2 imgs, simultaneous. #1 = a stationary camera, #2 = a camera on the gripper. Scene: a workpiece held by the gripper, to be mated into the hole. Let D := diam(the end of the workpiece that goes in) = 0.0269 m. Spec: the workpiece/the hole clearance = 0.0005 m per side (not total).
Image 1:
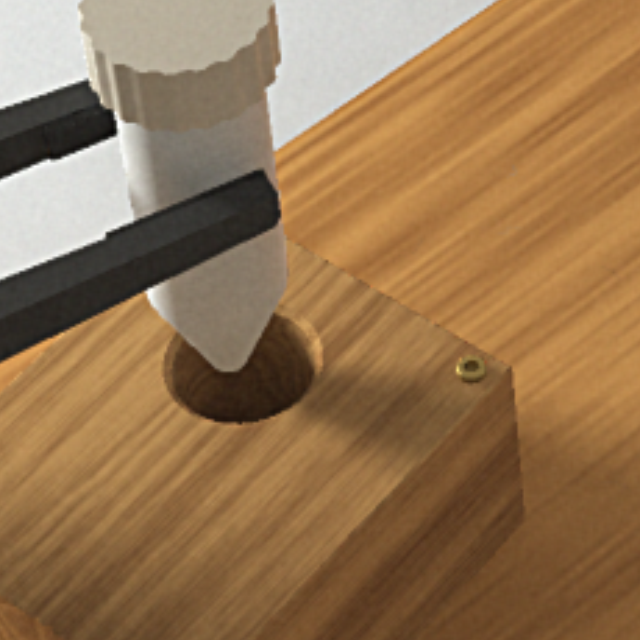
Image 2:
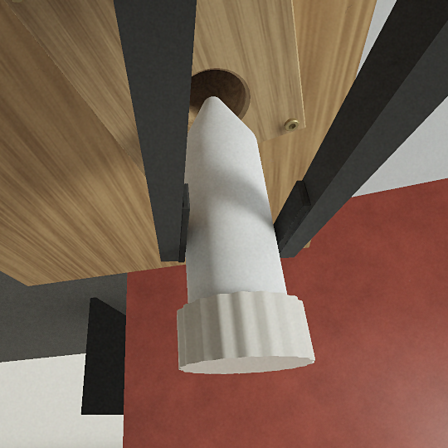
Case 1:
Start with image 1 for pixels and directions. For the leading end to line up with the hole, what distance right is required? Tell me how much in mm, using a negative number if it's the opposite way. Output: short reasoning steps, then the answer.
Leading end at [229, 358], hole at [242, 361]
Gap along the axis ≈ 2.3 mm
Pushed straight in, it lands at [230, 365]
Its miss has a component of 12.6 px left
Scale that way ≈ 5.22 px/mm
Offset = 12.6 / 5.22 = 2.4 mm
=> 2.4

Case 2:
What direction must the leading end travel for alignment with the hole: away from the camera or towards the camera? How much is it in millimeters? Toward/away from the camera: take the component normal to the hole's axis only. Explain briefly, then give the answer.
Image 1: leading end at [229, 358], hole at [242, 361]
Image 2: leading end at [212, 104], hole at [210, 105]
Let g be the gap along the axis, d the offset away from image 1's camera, and s the offset to the right in image 1
s ≈ -2.4 mm
In image 1 it looks 1.0 mm out along the axis: 0.64 g + 0.77 d = 1.0
In image 2 it looks 0.7 mm across the axis (right is positive): 0.87 d - 0.49 s = 0.7
Solving: g = 2.2 mm, d = -0.5 mm
=> 0.5 mm away

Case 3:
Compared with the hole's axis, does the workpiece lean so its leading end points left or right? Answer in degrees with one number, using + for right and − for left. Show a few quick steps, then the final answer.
Leading end at [229, 358]
50 mm back along its center line: [203, 183]
If it were straight, that would be at [198, 184]
The difference has a component of 4.9 px right
At about 5.55 px/mm, that's 4.9 / 5.55 = 0.9 mm
Its back end leans asin(0.9 / 50) = 1° that way, so its leading end points left
=> -1
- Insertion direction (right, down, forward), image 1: [0.06, 0.70, 0.72]
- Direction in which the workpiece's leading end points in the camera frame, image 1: [0.04, 0.70, 0.72]
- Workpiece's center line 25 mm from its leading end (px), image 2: [218, 153]
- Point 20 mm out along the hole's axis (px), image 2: [215, 142]
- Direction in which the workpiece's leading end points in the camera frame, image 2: [-0.03, -0.89, 0.45]
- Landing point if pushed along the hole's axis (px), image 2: [211, 100]
